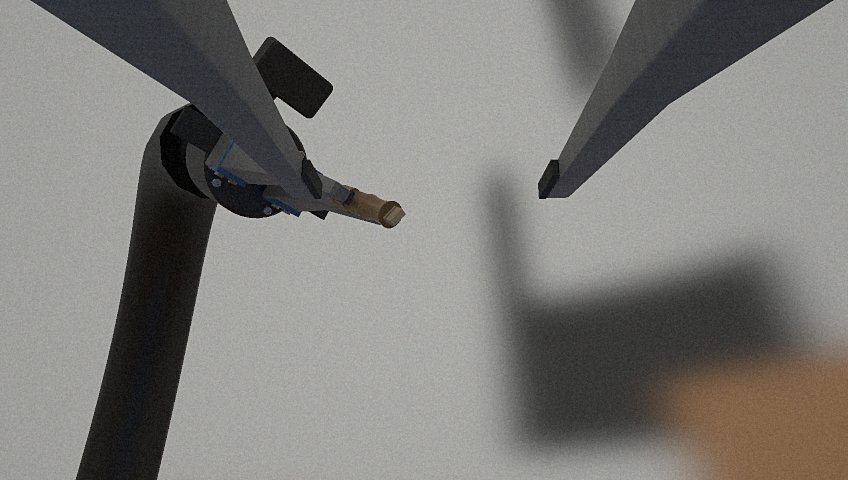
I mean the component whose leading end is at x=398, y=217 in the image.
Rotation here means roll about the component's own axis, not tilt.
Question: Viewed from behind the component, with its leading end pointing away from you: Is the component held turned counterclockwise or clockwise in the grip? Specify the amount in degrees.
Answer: counterclockwise, 16°
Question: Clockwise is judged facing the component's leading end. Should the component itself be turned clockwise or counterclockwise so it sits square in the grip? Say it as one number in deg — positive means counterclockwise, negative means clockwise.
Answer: 16
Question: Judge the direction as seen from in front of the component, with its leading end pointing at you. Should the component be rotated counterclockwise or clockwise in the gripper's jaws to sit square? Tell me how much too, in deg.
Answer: counterclockwise, 16°
